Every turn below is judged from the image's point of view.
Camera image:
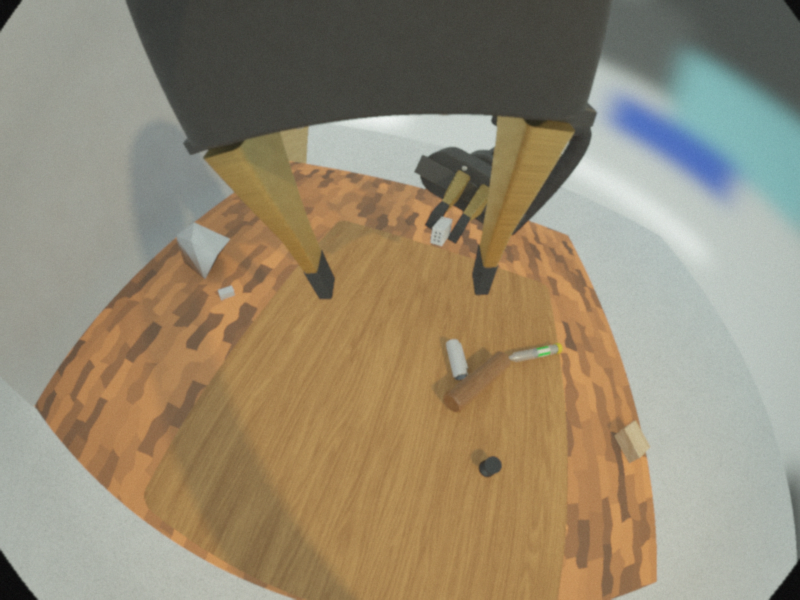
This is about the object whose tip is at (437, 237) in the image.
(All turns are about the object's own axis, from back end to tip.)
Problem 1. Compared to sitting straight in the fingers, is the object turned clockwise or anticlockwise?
Anticlockwise
